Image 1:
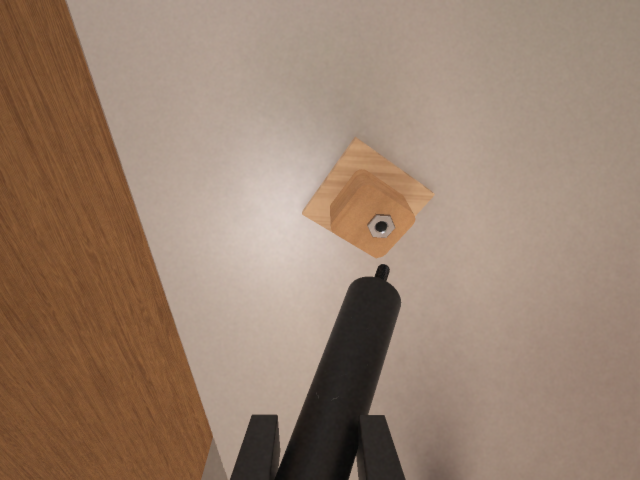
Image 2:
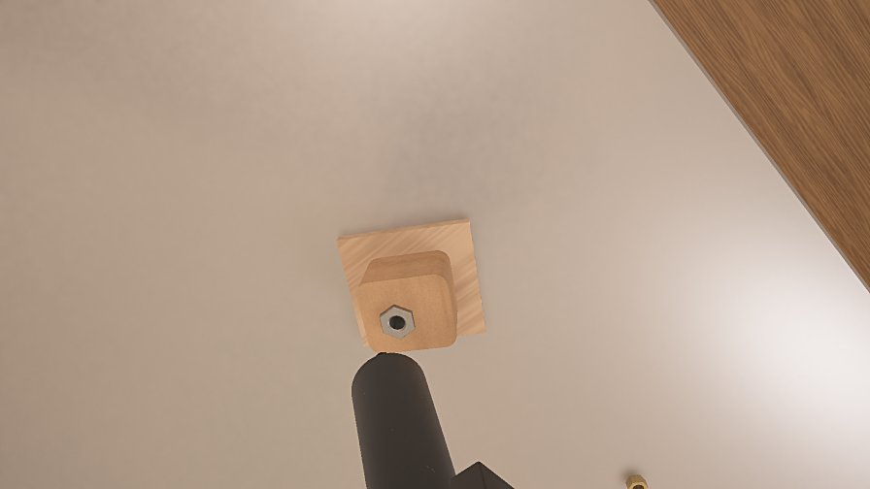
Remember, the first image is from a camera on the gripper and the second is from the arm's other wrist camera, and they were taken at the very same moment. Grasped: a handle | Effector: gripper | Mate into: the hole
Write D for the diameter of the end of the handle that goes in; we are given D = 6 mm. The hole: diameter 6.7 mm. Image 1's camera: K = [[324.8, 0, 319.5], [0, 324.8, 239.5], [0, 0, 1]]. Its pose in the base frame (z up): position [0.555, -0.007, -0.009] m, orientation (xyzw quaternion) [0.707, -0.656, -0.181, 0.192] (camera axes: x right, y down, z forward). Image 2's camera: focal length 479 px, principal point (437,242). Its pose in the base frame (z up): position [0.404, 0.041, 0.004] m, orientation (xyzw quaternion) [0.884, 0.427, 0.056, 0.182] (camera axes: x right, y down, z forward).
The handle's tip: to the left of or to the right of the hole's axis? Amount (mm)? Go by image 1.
left, 5.2 mm
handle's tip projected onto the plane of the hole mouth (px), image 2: (395,311)
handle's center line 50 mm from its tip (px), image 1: (357,344)
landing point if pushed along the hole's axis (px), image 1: (374,234)
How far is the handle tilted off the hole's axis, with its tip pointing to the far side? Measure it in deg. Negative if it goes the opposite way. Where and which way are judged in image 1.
8
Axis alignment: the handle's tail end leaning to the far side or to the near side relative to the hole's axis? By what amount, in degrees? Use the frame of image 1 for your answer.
near side, 8 degrees
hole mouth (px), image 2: (396,323)
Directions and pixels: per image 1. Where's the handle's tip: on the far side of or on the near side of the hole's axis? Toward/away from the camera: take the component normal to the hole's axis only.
far side
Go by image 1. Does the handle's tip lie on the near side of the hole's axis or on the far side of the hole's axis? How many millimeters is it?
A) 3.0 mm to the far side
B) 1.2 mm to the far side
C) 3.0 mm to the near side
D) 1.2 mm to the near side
A
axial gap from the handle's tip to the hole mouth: 33.8 mm
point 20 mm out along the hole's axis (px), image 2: (389,351)
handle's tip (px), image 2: (382,359)
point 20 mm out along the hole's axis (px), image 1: (387,245)
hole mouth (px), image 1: (381,227)
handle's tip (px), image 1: (383,268)
